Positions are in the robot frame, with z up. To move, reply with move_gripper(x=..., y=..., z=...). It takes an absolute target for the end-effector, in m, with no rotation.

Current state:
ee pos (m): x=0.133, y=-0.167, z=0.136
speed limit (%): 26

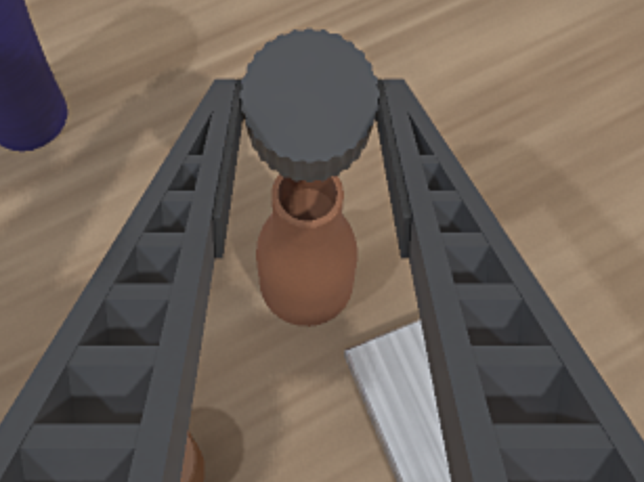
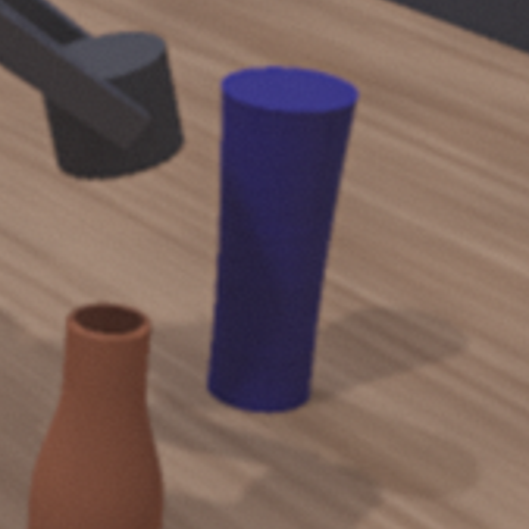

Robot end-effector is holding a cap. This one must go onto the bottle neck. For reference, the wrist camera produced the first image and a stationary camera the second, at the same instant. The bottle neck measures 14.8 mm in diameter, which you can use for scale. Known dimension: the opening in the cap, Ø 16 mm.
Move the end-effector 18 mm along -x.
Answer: move_gripper(x=0.115, y=-0.167, z=0.136)
